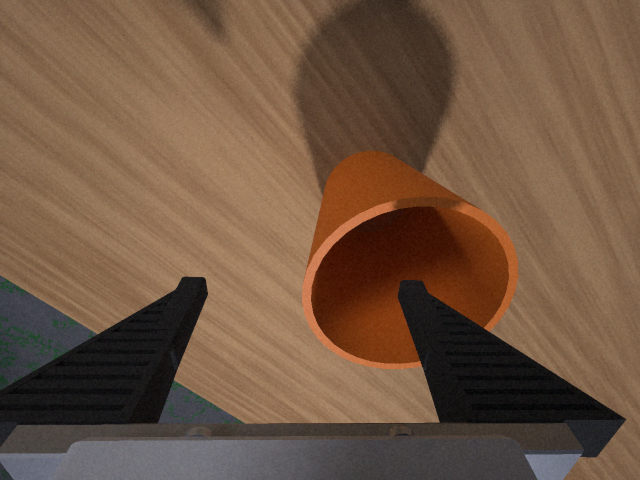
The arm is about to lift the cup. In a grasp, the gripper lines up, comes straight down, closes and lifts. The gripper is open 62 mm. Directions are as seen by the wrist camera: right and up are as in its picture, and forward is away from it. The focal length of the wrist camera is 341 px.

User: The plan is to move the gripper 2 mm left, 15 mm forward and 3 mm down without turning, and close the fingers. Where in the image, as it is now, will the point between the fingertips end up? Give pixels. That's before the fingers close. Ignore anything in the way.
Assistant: (301, 289)

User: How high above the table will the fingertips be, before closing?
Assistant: 107 mm

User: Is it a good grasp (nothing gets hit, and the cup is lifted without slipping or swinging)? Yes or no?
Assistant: No

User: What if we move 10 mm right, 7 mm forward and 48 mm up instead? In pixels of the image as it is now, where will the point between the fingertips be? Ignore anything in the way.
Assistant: (333, 145)

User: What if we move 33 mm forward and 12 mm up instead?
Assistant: (307, 248)

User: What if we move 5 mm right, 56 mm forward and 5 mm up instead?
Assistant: (320, 261)

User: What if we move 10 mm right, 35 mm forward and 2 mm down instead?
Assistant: (331, 281)
